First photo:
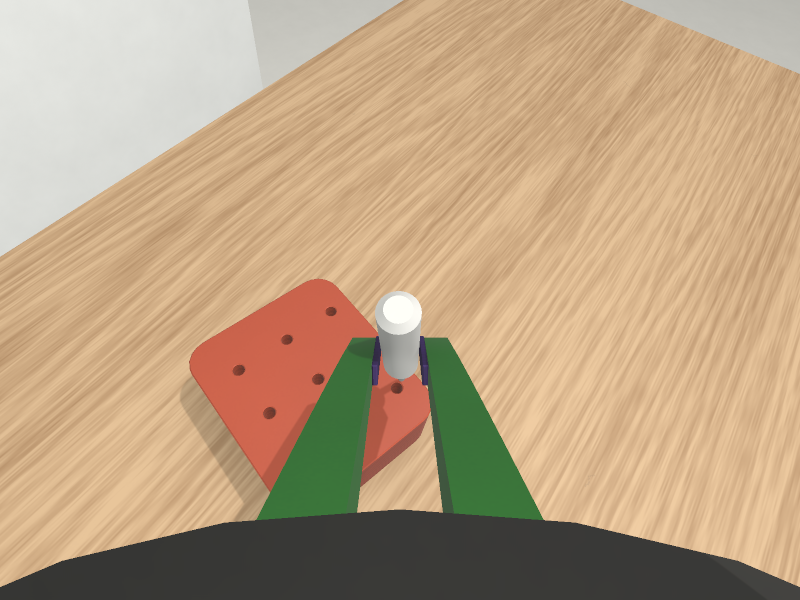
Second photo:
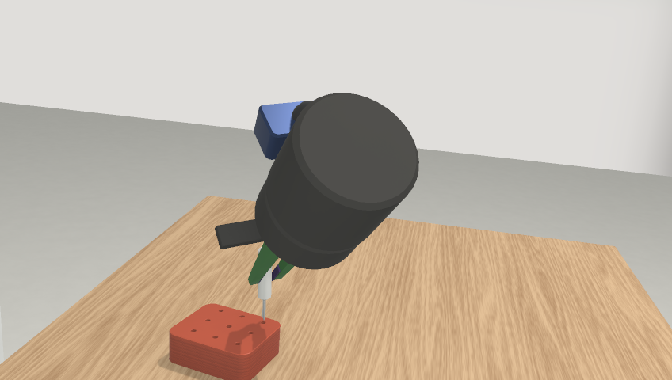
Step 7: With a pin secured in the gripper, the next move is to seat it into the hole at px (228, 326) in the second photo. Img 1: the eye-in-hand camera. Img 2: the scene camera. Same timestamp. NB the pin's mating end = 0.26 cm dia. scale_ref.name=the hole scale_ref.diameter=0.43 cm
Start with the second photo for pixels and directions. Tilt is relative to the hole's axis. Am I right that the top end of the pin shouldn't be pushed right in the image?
No
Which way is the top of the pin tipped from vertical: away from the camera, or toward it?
toward
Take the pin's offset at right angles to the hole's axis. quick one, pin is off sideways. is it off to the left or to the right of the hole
to the right
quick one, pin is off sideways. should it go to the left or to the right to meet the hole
to the left
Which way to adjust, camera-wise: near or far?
Near.
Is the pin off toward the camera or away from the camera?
away from the camera
